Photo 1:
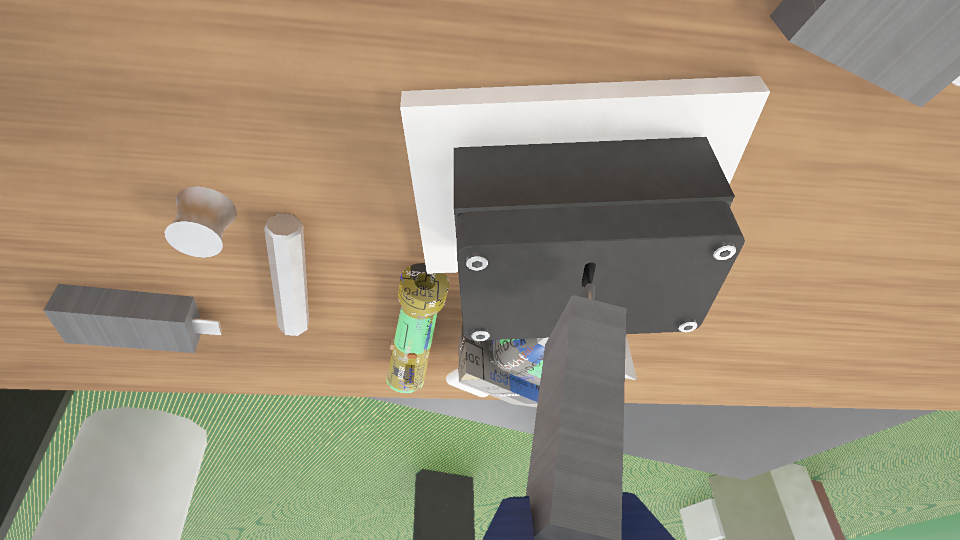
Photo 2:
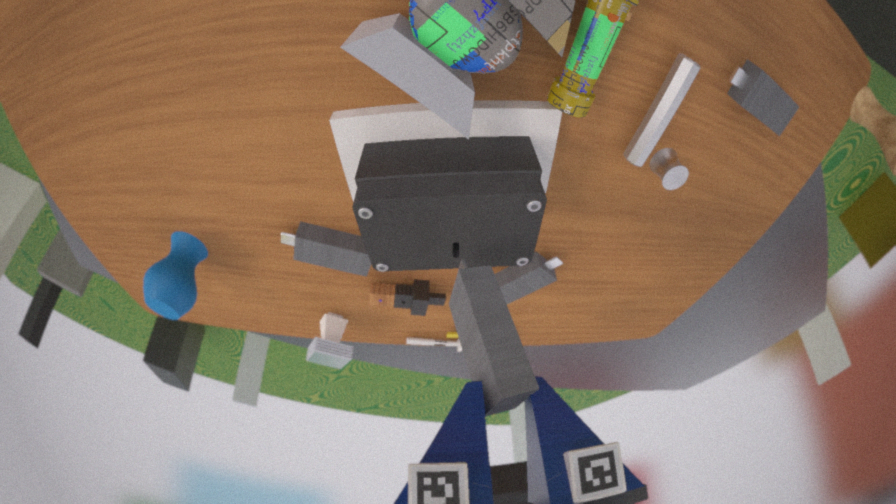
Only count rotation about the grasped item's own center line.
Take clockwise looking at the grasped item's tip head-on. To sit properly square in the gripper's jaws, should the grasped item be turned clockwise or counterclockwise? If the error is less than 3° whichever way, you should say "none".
clockwise
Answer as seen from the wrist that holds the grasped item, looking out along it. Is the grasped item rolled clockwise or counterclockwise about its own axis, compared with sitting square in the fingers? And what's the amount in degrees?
11° clockwise
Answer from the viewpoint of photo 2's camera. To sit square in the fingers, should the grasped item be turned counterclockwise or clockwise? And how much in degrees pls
11° counterclockwise
